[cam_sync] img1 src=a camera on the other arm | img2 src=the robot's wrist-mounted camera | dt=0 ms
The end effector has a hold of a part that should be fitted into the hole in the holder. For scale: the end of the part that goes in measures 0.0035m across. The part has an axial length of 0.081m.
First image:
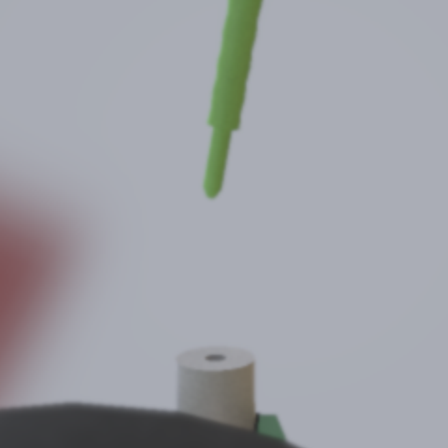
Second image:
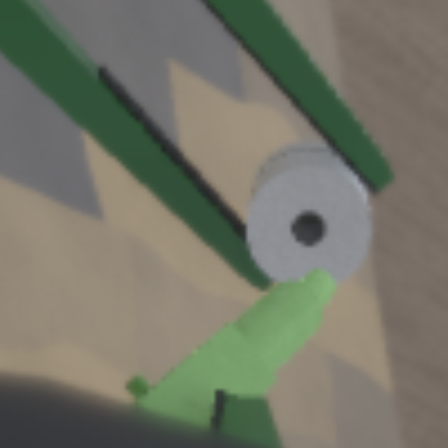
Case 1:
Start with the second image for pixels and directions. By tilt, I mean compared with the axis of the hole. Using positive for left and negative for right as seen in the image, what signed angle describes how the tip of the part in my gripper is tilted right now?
-13°
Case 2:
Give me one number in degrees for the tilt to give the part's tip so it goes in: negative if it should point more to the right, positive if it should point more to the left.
+13°
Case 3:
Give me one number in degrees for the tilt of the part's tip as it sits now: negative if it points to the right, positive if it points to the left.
-13°
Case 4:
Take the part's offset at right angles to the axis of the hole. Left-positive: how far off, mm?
-1 mm
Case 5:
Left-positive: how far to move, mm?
1 mm
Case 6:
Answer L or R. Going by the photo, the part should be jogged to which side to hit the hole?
L
